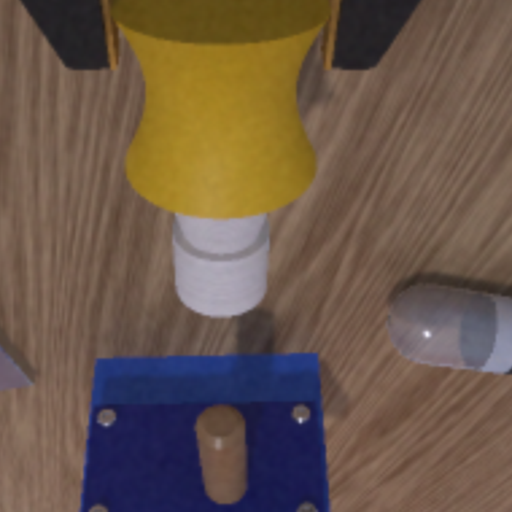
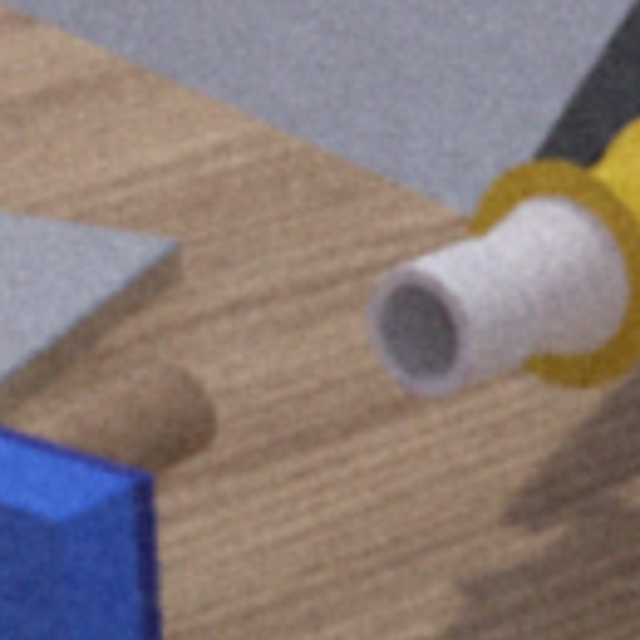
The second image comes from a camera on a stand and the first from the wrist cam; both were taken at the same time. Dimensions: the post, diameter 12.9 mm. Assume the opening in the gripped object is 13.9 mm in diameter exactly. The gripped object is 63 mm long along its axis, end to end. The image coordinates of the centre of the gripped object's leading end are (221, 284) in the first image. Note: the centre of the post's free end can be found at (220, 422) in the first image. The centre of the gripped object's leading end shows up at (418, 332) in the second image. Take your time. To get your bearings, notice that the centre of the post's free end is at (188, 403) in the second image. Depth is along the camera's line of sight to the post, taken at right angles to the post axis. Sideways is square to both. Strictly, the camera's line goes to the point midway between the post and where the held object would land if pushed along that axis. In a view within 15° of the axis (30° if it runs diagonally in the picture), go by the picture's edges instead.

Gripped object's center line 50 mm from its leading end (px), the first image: (220, 68)
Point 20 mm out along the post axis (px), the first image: (216, 380)
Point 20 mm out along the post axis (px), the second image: (284, 351)
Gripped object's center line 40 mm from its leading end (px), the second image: (594, 261)
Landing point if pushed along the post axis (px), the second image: (203, 453)
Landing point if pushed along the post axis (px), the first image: (228, 400)

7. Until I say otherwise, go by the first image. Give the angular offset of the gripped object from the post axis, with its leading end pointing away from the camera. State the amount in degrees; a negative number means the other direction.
-4

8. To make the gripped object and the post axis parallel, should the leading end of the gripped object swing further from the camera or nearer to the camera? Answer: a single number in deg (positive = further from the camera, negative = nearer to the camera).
4

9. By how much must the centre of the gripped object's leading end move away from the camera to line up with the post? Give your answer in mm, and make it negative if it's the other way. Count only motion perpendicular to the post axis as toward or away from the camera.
-6.4

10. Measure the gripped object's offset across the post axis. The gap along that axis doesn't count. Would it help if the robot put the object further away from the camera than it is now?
No
